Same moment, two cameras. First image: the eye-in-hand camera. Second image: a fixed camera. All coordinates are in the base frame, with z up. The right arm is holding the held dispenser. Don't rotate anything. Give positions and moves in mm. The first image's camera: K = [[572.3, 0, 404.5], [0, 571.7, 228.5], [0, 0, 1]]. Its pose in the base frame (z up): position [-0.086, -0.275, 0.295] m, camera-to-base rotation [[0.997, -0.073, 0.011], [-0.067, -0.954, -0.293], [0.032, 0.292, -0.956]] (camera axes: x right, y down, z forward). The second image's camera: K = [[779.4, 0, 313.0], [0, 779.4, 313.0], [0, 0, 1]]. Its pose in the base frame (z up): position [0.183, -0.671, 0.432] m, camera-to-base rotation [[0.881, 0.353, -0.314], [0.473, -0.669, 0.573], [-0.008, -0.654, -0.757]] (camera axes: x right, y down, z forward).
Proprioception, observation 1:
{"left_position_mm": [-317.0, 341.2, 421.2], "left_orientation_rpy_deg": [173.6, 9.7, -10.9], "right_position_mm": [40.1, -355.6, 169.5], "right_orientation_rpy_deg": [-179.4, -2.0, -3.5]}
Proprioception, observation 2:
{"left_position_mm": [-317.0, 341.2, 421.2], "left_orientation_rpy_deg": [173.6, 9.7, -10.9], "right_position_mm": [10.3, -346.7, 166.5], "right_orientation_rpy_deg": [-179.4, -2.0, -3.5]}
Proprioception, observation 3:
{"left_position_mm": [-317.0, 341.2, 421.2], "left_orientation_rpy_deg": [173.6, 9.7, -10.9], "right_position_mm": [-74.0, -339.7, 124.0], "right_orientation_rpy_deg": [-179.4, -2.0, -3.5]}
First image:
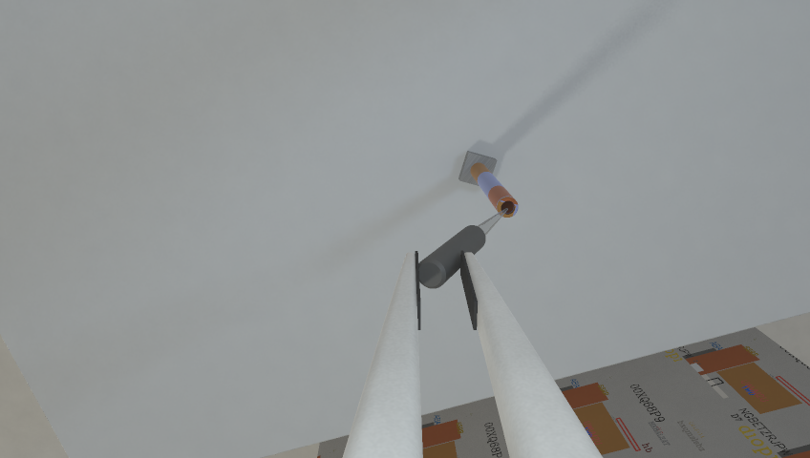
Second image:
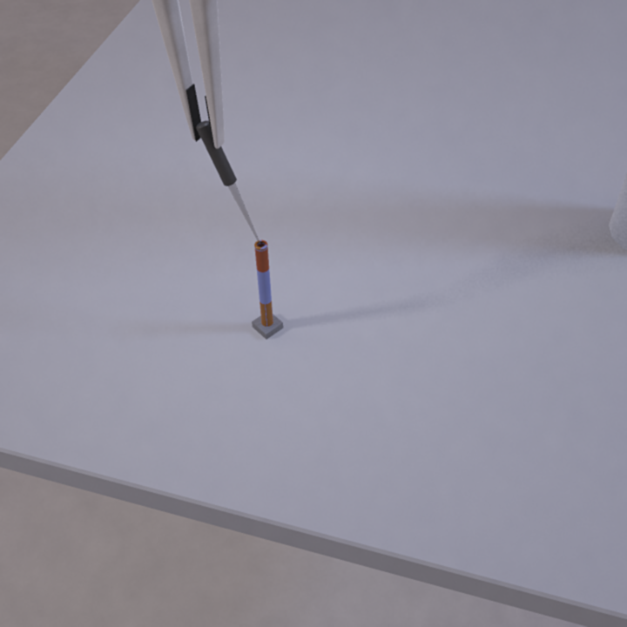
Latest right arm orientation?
[-179.4, -2.0, -3.5]
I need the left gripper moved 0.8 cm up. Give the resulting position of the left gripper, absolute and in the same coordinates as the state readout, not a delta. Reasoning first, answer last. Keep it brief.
Now at [-317.0, 341.2, 421.2]
Move by [0.0, 0.0, 8.0]
x: -317.0 + 0.0 = -317.0
y: 341.2 + 0.0 = 341.2
z: 421.2 + 8.0 = 429.2
Answer: [-317.0, 341.2, 429.2]
